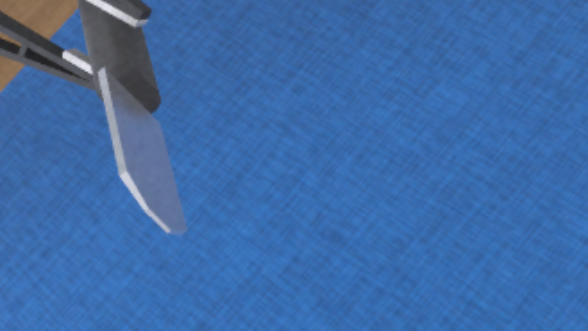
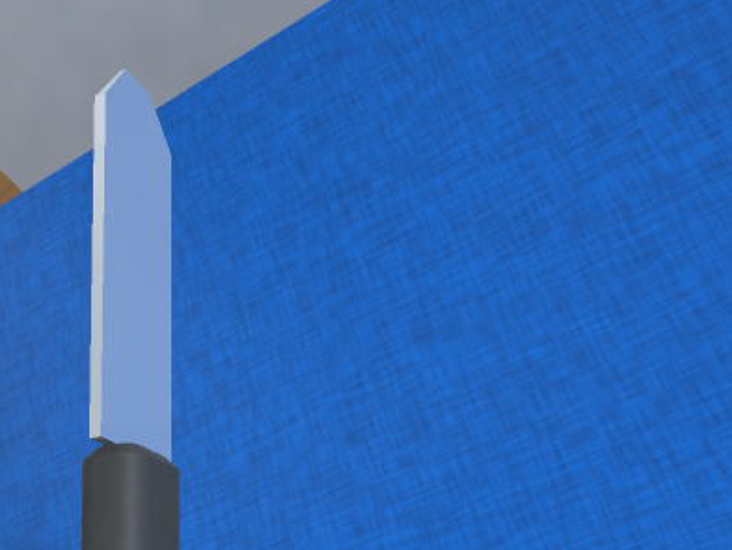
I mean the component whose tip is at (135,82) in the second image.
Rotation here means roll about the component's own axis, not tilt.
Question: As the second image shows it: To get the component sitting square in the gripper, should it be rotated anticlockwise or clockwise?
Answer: clockwise

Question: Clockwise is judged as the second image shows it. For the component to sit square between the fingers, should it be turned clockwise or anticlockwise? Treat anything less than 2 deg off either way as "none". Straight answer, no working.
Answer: clockwise

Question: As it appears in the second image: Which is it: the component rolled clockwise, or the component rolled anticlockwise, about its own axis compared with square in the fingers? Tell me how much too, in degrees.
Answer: 31 deg anticlockwise
